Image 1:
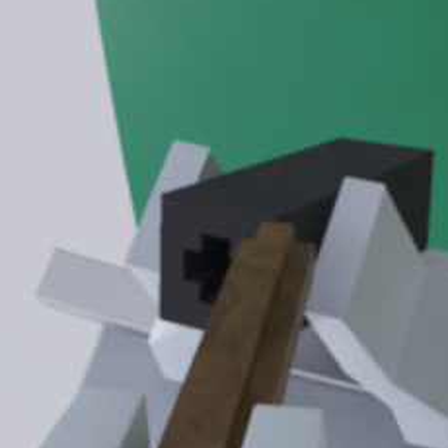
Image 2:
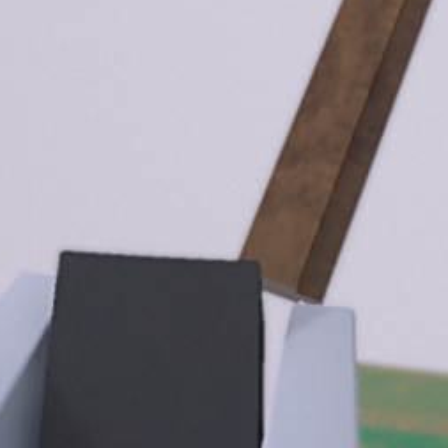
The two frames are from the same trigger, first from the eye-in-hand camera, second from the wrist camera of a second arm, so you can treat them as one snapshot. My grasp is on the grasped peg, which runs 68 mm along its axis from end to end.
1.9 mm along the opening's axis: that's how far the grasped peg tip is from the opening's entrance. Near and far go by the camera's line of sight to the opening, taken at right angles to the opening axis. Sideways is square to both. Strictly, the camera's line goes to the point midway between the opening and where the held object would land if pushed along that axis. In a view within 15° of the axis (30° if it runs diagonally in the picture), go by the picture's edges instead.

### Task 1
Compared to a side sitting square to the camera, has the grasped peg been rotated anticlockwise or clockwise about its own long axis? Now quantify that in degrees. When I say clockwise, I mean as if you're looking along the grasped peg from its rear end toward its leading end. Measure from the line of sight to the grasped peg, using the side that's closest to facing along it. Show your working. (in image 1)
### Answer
Across its leading end, its midline runs from (242, 253) to (314, 258)
Square to the camera, that would run from (243, 244) to (313, 268)
So it's rolled about 17° anticlockwise
Answer: anticlockwise, 17 deg
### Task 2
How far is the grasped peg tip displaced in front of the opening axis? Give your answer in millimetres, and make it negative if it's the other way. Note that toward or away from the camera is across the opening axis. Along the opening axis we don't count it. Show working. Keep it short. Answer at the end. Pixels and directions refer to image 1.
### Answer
Image 1: leading end at (278, 256), opening at (214, 271)
Image 2: leading end at (277, 289), opening at (169, 288)
Let g be the gap along the axis, d the offset away from image 1's camera, and s the offset downward in image 1
s ≈ 1.7 mm
In image 1 it looks -7.9 mm out along the axis: 0.56 g + 0.83 d - 0.01 s = -7.9
In image 2 it looks 0.8 mm out along the axis: 0.94 g + 0.14 d + 0.3 s = 0.8
Solving: g = 1.9 mm, d = -10.8 mm
Answer: +10.8
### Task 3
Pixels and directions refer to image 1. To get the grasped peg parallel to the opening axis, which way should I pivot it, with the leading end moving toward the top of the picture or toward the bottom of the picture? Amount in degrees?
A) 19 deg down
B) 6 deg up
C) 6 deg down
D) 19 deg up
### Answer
A
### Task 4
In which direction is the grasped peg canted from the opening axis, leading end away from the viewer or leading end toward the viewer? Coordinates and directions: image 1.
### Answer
away
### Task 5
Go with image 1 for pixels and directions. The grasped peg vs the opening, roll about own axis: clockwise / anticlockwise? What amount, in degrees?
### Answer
0 deg
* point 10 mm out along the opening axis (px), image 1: (172, 290)
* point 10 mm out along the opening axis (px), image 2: (176, 193)
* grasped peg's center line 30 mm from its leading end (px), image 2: (376, 30)
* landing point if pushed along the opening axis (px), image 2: (277, 308)
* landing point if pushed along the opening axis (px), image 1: (285, 252)
